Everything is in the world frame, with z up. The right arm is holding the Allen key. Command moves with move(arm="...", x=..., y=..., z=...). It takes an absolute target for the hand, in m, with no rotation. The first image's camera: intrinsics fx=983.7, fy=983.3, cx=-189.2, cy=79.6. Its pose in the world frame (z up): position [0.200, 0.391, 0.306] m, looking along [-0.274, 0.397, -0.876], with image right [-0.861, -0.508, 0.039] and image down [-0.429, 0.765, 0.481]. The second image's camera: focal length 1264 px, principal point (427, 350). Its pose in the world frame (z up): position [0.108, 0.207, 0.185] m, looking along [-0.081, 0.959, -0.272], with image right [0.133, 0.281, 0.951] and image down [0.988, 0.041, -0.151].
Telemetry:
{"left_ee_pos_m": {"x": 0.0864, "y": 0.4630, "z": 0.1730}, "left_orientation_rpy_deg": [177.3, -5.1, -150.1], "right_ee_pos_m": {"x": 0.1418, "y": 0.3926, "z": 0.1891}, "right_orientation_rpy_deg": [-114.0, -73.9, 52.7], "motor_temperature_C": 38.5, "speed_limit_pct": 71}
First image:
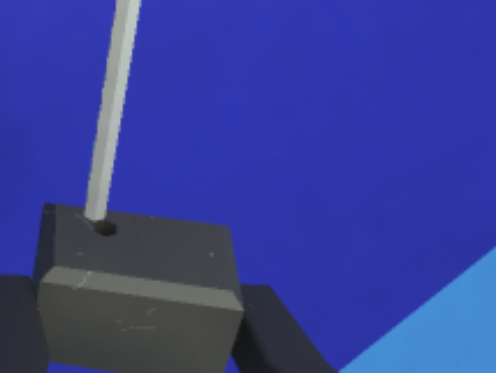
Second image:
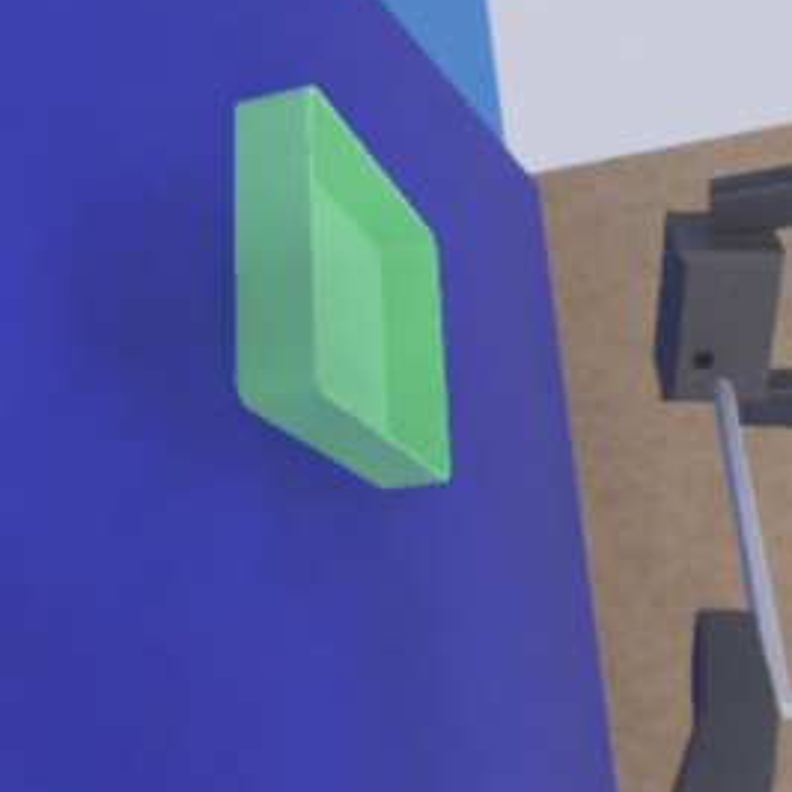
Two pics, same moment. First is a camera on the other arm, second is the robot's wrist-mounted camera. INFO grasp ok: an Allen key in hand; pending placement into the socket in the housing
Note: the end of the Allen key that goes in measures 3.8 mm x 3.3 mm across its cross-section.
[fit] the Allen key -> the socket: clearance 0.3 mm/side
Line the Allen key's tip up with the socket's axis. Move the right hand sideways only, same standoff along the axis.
move(arm="right", x=0.1391, y=0.3906, z=0.1869)
